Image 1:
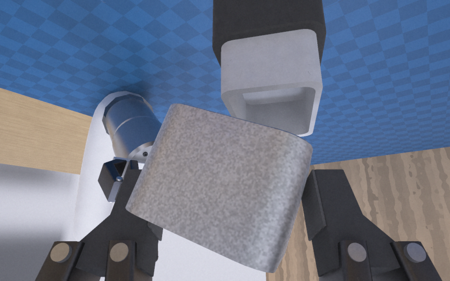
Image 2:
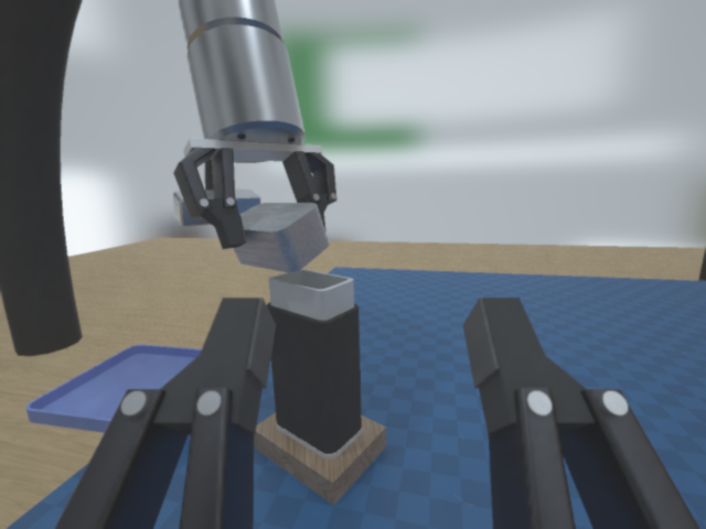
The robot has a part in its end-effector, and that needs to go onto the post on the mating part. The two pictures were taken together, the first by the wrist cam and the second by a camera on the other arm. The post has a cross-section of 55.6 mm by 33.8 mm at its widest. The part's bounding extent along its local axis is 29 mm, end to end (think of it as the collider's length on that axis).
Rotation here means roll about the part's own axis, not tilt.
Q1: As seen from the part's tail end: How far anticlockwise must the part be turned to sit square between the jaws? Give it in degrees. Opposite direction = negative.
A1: -16

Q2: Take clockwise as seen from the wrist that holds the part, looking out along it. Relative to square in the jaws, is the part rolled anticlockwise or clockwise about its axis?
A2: anticlockwise

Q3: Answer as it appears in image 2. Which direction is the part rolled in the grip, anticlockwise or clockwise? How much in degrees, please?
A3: 16° anticlockwise
